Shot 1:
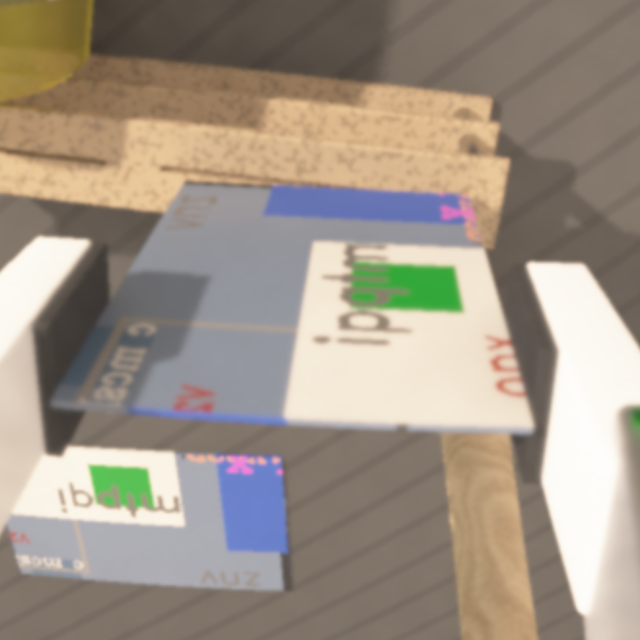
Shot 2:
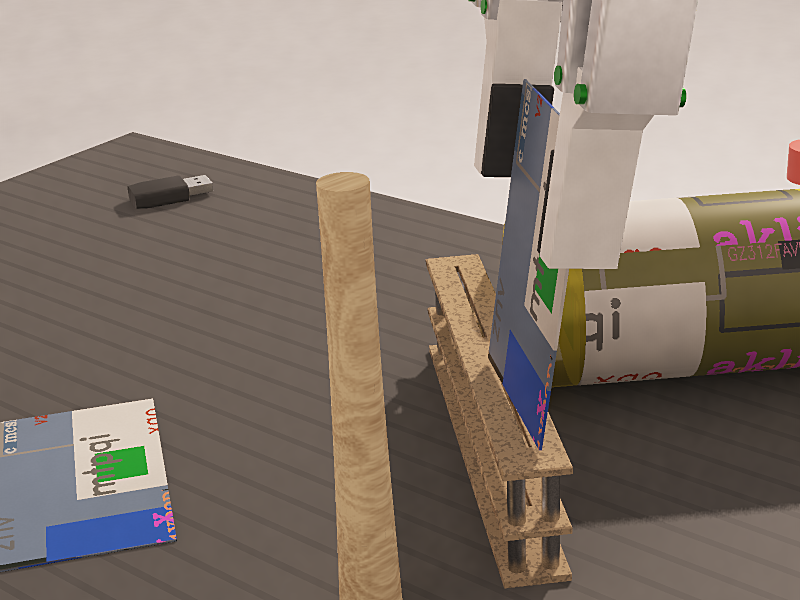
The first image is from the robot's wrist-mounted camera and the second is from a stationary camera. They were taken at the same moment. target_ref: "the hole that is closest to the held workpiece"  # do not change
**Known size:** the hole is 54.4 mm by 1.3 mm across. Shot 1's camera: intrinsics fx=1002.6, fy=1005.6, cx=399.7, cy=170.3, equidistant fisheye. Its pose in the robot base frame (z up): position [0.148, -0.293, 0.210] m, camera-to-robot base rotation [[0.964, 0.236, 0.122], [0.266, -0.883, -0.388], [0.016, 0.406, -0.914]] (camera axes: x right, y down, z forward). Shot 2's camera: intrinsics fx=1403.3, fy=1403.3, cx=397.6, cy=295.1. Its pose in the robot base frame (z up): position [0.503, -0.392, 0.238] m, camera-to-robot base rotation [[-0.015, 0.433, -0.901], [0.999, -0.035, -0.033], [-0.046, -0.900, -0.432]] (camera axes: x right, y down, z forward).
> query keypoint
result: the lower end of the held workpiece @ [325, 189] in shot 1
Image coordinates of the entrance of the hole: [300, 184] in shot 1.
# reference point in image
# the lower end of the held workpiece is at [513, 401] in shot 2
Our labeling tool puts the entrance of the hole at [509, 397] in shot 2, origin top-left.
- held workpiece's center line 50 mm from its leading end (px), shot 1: [308, 293]
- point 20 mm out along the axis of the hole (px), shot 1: [291, 233]
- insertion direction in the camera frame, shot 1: [-0.02, -0.41, 0.91]
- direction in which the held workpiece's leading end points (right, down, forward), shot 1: [-0.02, -0.28, 0.96]
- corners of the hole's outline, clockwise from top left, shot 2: [490, 355], [494, 354], [530, 444], [525, 445]
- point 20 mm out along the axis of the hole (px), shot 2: [508, 335]
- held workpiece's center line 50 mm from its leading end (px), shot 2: [535, 237]
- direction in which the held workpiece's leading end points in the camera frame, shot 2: [-0.09, 0.91, 0.41]
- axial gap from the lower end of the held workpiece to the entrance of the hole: 1 mm
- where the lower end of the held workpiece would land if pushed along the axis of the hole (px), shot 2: [513, 405]
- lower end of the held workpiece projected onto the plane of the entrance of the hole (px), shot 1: [326, 186]
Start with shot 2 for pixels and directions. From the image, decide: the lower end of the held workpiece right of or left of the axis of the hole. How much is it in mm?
right, 1 mm
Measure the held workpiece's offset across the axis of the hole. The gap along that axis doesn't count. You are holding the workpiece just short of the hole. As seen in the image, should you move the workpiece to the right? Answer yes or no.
No
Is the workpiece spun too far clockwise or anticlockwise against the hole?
anticlockwise
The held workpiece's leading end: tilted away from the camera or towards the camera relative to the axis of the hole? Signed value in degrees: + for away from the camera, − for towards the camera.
-2
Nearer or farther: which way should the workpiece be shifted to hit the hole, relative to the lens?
Farther
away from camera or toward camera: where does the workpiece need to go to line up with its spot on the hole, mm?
away from camera, 5 mm
